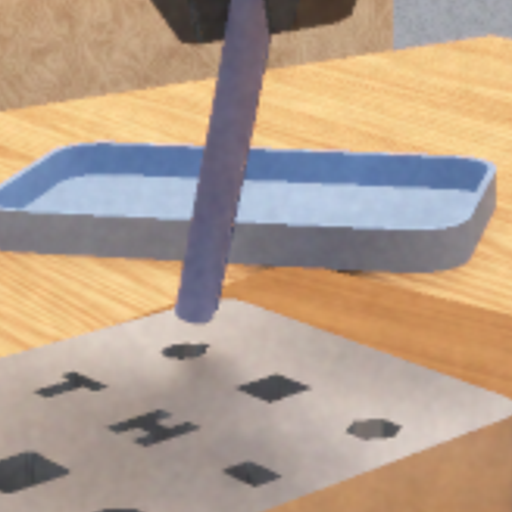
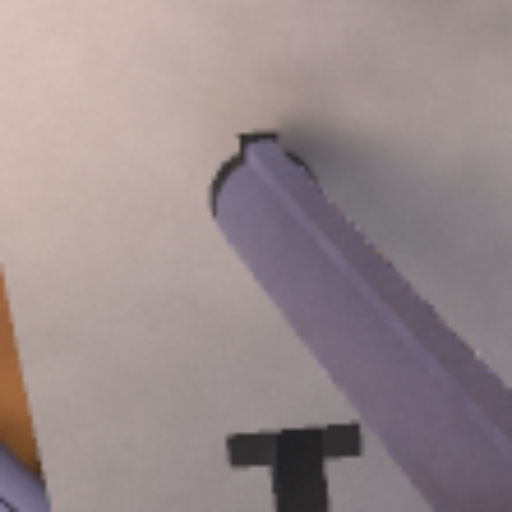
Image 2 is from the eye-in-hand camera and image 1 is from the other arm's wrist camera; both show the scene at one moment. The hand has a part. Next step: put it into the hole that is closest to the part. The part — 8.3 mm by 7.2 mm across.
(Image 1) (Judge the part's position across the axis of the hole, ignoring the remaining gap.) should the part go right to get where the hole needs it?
no
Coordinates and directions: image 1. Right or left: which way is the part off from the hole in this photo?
It's off to the right.
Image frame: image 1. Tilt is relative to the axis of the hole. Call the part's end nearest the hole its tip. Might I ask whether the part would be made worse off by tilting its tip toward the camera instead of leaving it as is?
No
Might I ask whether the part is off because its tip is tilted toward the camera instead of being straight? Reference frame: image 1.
No
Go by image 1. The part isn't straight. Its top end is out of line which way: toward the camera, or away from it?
toward
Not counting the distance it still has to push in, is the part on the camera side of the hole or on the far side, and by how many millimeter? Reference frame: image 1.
On the far side, 1 mm.
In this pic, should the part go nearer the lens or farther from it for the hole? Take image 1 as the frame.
Nearer
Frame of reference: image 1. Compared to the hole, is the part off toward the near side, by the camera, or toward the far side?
Toward the far side, 1 mm.
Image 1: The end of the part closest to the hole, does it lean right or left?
It leans left.
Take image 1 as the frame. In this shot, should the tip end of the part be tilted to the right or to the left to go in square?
It should be tilted to the right.
